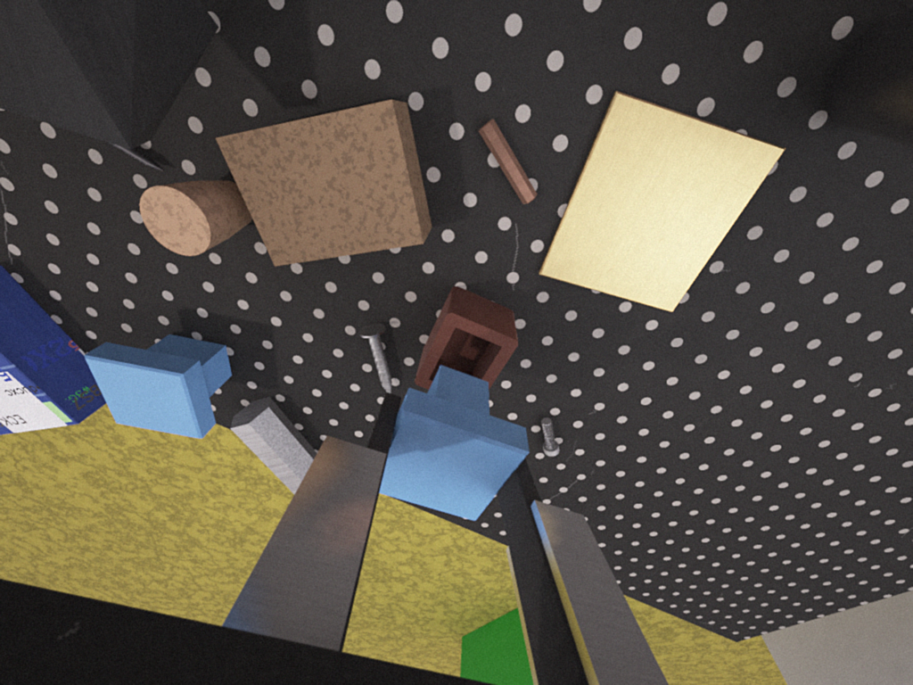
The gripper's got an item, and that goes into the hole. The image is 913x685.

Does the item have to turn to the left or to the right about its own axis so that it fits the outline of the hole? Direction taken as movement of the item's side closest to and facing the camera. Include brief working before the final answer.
Across its leading end, its midline runs from (431, 390) to (471, 404)
Matched to the hole, that would run from (431, 389) to (471, 404)
So it's rolled about 2° to the left
Final answer: right
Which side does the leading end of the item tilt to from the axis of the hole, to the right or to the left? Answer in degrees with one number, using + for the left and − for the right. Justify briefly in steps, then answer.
Leading end at (451, 397)
30 mm back along its center line: (445, 452)
If it were straight, that would be at (444, 452)
The difference has a component of 1.0 px to the right
At about 2.75 px/mm, that's 1.0 / 2.75 = 0.4 mm
Its tail end leans asin(0.4 / 30) = 1° that way, so its leading end points to the left
Final answer: 1
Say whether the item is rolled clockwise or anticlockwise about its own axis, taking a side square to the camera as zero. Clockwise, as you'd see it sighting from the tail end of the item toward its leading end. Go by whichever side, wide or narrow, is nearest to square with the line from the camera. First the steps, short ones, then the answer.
Across its leading end, its midline runs from (431, 390) to (471, 404)
Square to the camera, that would run from (429, 395) to (473, 399)
So it's rolled about 17° clockwise
Final answer: clockwise
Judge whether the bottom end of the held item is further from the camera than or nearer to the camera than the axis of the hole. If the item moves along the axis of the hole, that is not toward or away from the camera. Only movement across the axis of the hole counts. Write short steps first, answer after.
Leading end at (451, 397), hole at (463, 363)
Gap along the axis ≈ 10.3 mm
Pushed straight in, it lands at (453, 382)
Its miss has a component of 19.7 px further from the camera
Scale that way ≈ 1.75 px/mm
Offset = 19.7 / 1.75 = 11.3 mm
Final answer: further
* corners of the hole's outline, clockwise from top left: (455, 327), (502, 346), (471, 396), (428, 379)
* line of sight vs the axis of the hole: 36 degrees
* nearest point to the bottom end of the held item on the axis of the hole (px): (462, 378)
